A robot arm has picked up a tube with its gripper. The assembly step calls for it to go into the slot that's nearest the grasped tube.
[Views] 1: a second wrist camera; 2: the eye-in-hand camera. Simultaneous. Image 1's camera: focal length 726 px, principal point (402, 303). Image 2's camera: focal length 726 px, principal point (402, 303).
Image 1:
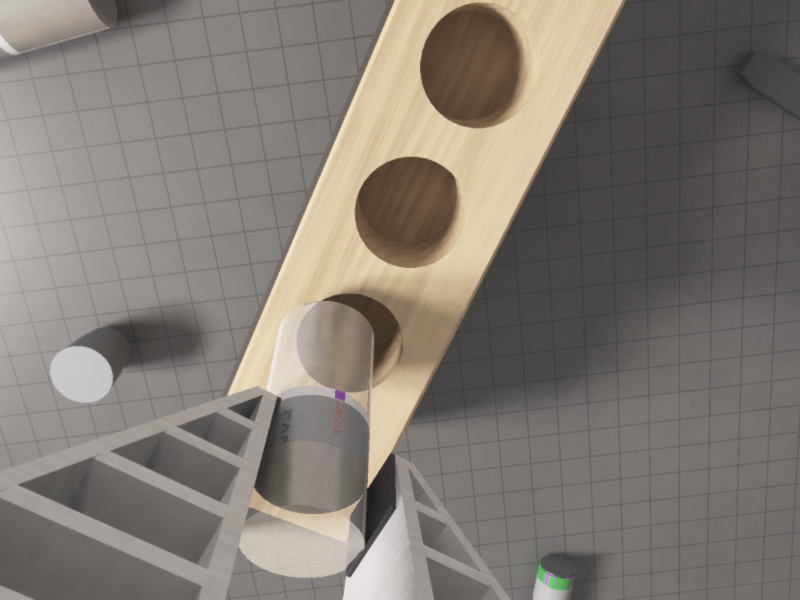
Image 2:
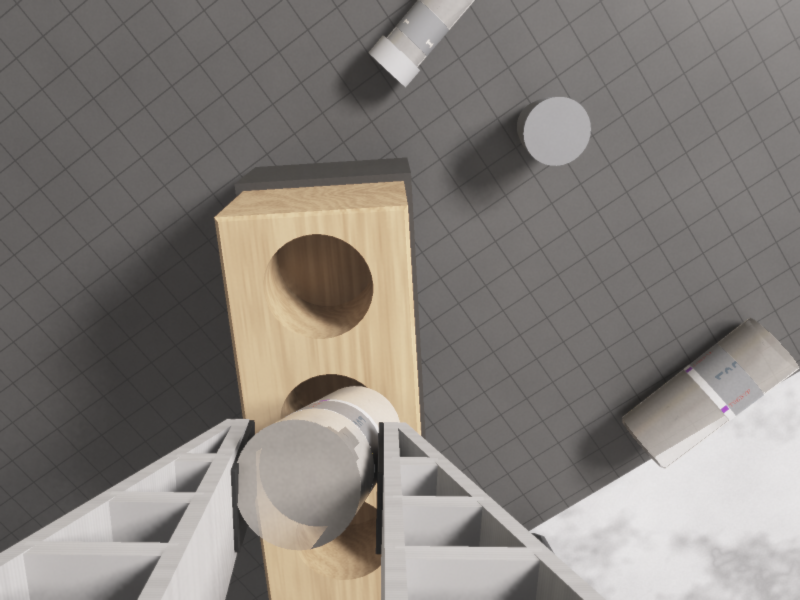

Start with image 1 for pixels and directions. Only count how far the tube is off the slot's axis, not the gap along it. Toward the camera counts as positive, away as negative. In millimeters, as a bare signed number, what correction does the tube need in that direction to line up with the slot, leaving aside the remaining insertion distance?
-2.9

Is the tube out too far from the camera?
No

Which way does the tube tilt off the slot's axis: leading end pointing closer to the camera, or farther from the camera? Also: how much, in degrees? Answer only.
closer, 20°

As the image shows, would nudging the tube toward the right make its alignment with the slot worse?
No
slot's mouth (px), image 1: (349, 344)
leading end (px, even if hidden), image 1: (326, 335)
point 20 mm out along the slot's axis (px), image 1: (345, 376)
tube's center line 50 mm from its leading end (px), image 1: (305, 505)
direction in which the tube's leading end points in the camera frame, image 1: [0.00, -0.63, 0.78]
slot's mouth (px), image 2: (331, 421)
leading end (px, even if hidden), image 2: (356, 431)
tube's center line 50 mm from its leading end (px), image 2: (308, 474)
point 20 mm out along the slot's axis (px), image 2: (326, 460)
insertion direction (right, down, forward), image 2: [-0.02, -0.31, 0.95]
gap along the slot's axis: 3.9 mm
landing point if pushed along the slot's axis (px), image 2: (357, 424)
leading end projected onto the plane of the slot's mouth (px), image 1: (328, 329)
